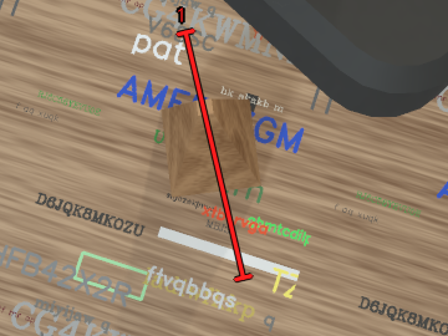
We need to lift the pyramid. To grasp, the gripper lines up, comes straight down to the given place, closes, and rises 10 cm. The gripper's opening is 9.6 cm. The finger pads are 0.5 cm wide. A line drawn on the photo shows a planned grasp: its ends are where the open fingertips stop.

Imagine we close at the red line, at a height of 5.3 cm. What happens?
It's held firmly, and lifts cleanly.
